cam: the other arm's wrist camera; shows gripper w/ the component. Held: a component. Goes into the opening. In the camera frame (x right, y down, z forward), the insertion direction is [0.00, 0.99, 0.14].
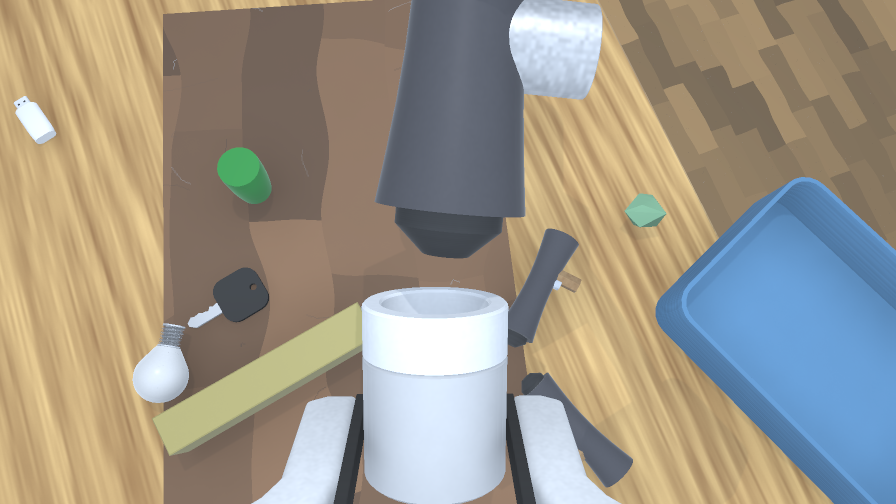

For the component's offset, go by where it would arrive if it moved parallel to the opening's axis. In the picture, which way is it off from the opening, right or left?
right
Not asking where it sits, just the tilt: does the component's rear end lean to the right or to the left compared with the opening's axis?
Right
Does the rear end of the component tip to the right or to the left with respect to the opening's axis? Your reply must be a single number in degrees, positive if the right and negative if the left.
5
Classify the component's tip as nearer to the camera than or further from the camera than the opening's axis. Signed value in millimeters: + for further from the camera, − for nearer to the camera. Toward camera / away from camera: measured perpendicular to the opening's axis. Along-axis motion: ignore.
-2.1
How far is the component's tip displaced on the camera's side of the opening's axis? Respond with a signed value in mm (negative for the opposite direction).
2.1
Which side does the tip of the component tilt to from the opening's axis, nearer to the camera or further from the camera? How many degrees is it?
0°
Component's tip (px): (445, 254)
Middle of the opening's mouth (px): (435, 300)
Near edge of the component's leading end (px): (445, 257)
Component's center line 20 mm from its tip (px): (459, 108)
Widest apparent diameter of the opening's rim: 107 px
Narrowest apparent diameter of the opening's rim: 24 px
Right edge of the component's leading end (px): (469, 256)
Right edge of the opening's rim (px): (488, 300)
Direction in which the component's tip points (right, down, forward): [-0.10, 0.99, 0.13]
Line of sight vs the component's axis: 82°
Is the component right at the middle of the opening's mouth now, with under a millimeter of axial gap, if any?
No
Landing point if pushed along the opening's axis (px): (445, 304)
